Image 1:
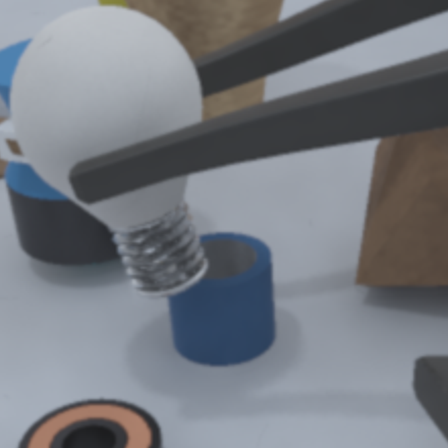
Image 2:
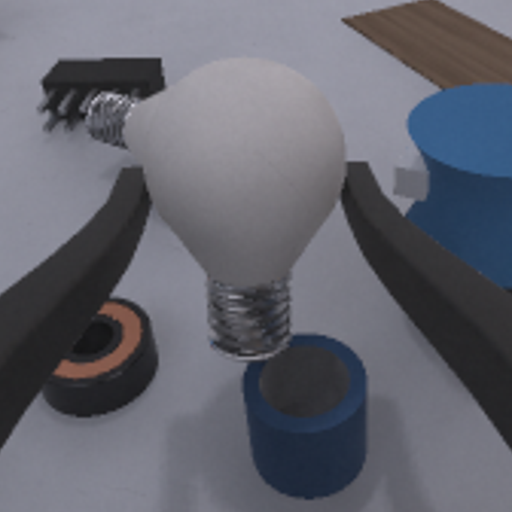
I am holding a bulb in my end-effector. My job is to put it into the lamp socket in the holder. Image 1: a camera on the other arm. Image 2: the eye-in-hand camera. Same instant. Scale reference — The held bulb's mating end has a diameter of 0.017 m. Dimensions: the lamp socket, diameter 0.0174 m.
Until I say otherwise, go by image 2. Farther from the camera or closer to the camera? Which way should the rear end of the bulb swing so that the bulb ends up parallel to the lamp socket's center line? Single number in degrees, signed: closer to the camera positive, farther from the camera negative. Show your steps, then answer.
If it were straight, the bulb would be seen about 44° from end-on
It's seen about 57° from end-on
Its rear end leans 57 - 44 = 13° farther from the camera, so its lower end points closer to the camera
Answer: 13

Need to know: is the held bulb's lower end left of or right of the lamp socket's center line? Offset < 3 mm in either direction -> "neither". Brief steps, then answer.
Lower end at (249, 339), lamp socket at (304, 379)
Gap along the axis ≈ 1.9 mm
Pushed straight in, it lands at (250, 346)
Its miss has a component of 50.0 px left
Scale that way ≈ 5.06 px/mm
Offset = 50.0 / 5.06 = 9.9 mm
Answer: left

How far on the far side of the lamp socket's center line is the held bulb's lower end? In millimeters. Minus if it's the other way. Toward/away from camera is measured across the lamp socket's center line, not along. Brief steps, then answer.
Image 2: lower end at (249, 339), lamp socket at (304, 379)
Image 1: lower end at (172, 278), lamp socket at (217, 258)
Let g be the gap along the axis, d the offset away from image 2's camera, and s the offset to the right in image 2
s ≈ -9.9 mm
In image 2 it looks 8.4 mm out along the axis: 0.64 g + 0.76 d + 0.04 s = 8.4
In image 1 it looks -3.2 mm out along the axis: 0.87 g + 0.5 s = -3.2
Solving: g = 2.0 mm, d = 9.9 mm
Answer: 9.9

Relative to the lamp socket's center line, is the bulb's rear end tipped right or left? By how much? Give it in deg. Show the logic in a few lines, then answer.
Lower end at (249, 339)
50 mm back along its center line: (243, 98)
If it were straight, that would be at (222, 124)
The difference has a component of 22.6 px right
At about 5.91 px/mm, that's 22.6 / 5.91 = 3.8 mm
Its rear end leans asin(3.8 / 50) = 4° that way, so its lower end points left
Answer: right, 4°

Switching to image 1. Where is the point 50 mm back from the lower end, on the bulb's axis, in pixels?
(84, 50)

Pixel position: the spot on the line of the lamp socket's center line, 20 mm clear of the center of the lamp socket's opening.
(209, 175)

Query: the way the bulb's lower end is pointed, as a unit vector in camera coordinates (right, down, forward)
[0.32, 0.80, 0.51]

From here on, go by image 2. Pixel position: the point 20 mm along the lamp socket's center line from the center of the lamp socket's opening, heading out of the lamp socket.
(299, 303)

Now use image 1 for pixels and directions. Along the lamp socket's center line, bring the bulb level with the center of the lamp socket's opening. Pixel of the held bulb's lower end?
(172, 286)

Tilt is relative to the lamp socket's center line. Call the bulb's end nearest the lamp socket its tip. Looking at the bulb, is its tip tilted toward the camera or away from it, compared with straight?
toward

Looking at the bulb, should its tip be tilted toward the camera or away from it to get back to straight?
away
